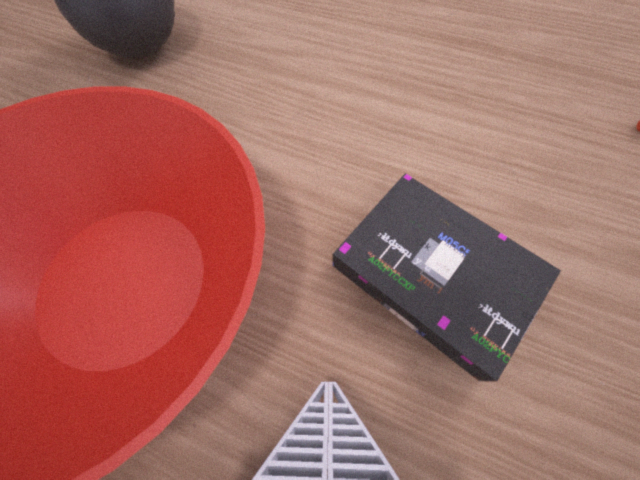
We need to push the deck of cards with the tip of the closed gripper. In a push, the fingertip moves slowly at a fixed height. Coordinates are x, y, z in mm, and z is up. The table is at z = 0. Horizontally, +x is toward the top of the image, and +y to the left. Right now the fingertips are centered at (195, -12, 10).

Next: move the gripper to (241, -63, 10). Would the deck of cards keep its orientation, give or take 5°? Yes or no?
Yes

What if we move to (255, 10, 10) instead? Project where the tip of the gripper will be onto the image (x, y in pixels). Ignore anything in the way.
(284, 255)
